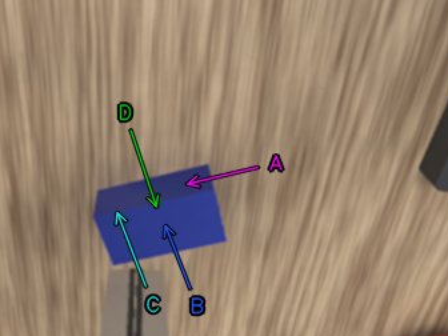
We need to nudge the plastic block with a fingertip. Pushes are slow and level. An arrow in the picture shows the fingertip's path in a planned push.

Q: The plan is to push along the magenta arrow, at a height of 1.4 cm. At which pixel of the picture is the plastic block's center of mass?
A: (160, 215)

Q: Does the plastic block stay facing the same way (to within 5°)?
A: No.
